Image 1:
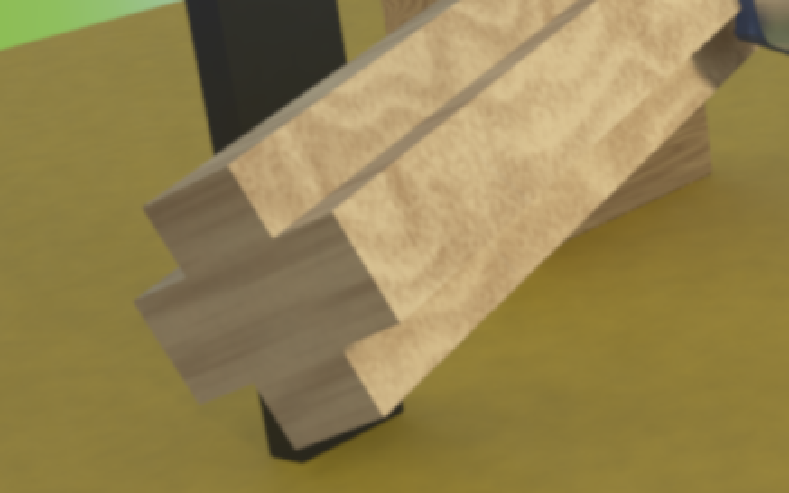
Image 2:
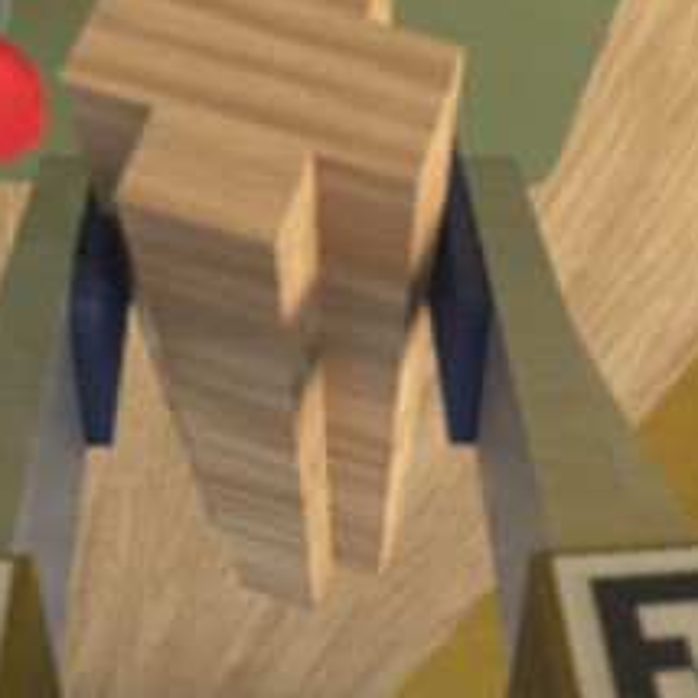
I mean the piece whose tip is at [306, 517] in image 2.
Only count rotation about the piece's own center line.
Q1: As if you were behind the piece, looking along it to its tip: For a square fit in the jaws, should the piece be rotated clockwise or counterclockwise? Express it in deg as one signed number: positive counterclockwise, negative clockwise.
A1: 19

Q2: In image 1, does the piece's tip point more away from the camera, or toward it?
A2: toward
